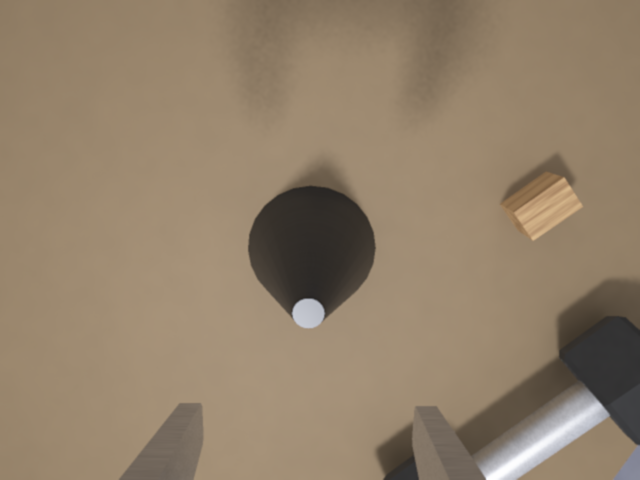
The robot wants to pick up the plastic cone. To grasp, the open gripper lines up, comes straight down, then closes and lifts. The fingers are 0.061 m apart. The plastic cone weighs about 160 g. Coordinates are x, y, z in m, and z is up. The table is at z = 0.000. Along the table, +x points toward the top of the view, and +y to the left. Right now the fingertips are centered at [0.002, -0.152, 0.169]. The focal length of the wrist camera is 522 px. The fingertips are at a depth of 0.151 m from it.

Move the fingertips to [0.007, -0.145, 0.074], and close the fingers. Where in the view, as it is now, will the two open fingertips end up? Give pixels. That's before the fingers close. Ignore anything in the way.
[232, 289] and [363, 291]

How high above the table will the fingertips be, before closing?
0.074 m

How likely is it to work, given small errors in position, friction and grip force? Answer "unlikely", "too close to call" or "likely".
likely
